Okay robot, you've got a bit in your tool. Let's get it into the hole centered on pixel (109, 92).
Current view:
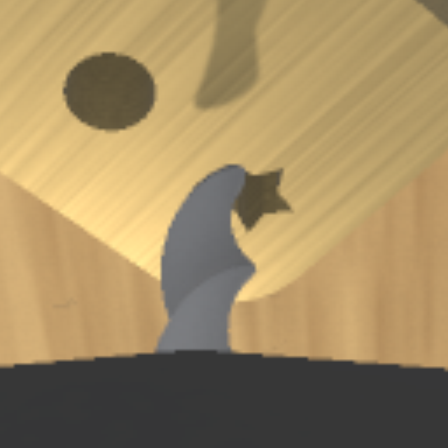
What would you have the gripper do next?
Swing the bit's tail end 11° away from the camera, pivoting on its leading end. Move the bit 11 mm left and 8 mm towards the camera. Then push it straight in.

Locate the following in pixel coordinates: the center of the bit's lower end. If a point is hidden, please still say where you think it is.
(212, 195)

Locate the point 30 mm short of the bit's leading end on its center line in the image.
(205, 333)

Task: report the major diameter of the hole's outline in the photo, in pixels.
92 px

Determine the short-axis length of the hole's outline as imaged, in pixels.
77 px

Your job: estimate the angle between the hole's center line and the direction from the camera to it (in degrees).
32°

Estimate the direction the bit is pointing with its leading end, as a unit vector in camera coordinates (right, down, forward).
[0.03, -0.52, 0.86]

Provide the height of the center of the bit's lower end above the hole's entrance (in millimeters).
7 mm

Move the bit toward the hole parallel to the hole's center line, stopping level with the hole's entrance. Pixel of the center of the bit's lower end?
(212, 160)

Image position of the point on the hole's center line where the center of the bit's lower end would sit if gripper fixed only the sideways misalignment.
(106, 126)
